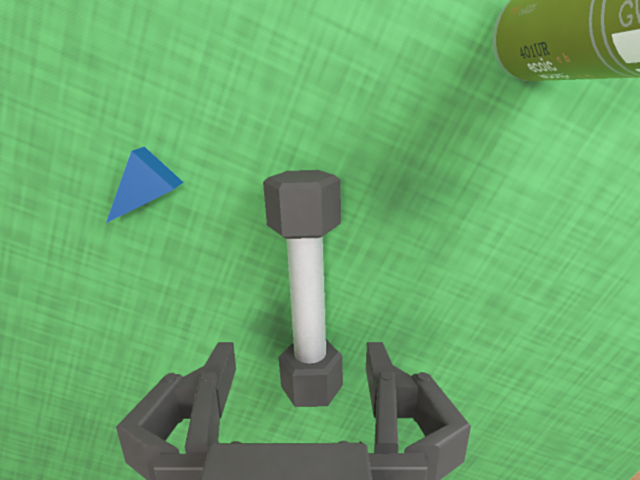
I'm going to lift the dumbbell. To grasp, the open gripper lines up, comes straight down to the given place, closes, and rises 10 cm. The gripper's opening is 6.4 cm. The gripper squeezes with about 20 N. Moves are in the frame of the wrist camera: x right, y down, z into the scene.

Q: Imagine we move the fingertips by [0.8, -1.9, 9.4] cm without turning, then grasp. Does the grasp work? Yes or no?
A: Yes

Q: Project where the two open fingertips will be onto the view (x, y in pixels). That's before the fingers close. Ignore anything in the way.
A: [274, 291] and [361, 291]

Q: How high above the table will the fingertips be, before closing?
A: 1.2 cm

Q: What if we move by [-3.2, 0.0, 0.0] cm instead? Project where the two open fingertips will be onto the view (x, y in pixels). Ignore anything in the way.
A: [170, 356] and [301, 355]

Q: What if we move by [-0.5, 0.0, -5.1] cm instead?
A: [188, 400] and [368, 399]

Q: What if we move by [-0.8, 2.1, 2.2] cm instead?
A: [229, 382] and [346, 381]

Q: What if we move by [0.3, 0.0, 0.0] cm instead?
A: [240, 356] and [371, 355]
